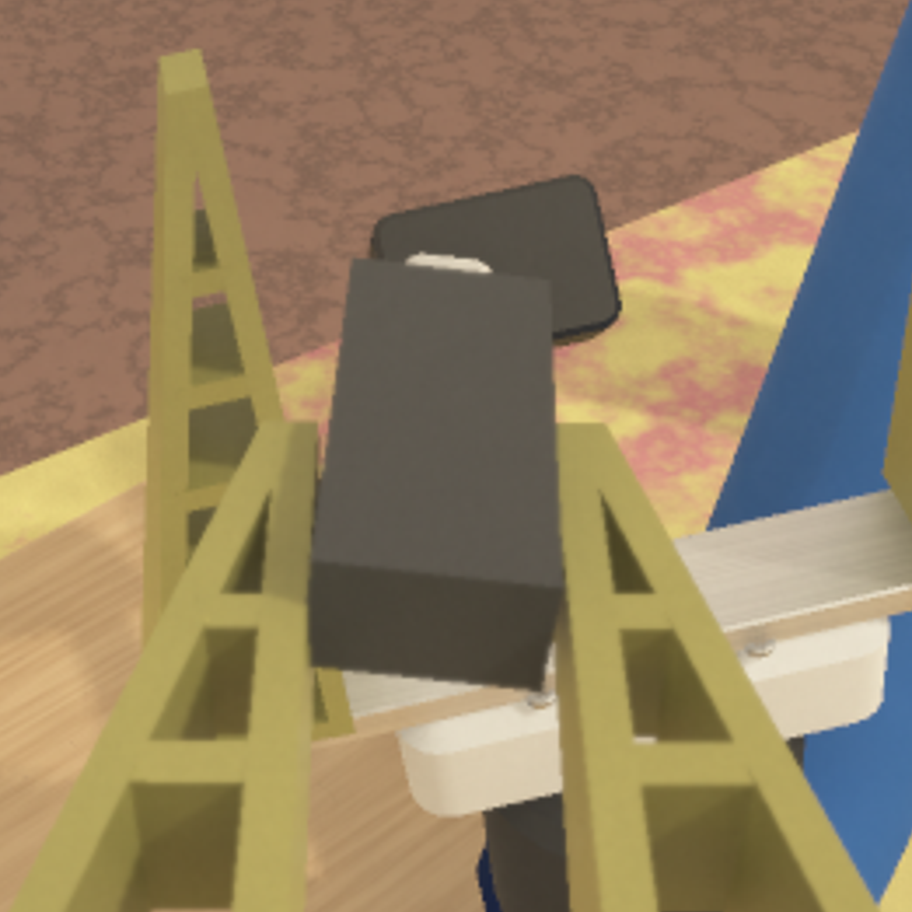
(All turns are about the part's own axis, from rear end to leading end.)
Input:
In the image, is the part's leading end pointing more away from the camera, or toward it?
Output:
Away
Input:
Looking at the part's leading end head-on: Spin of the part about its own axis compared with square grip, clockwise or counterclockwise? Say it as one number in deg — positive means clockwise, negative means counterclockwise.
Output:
-5.8
